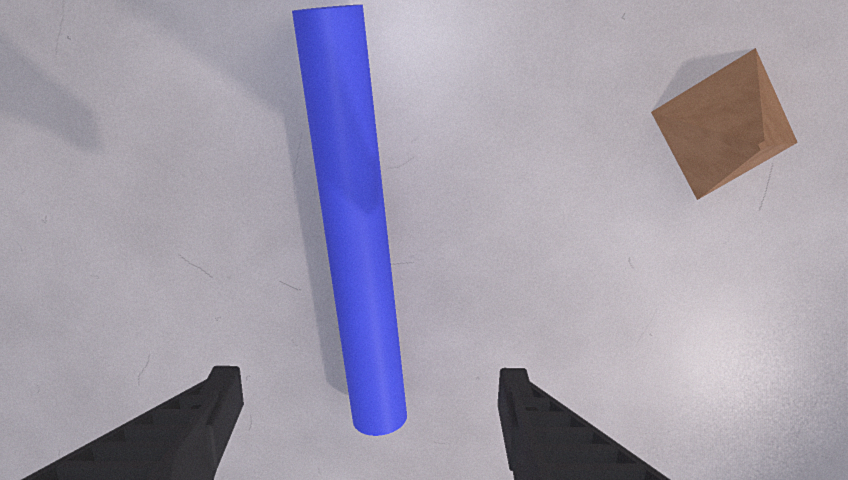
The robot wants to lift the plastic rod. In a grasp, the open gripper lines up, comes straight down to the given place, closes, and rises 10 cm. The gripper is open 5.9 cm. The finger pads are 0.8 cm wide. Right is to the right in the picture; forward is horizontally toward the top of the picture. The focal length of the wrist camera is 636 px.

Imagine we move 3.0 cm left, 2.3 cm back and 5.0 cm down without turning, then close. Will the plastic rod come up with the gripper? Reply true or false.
false

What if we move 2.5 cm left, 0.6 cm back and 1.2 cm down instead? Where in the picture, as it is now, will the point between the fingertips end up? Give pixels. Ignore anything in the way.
(273, 379)

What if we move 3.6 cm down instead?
(379, 310)

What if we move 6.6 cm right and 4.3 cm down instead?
(603, 298)
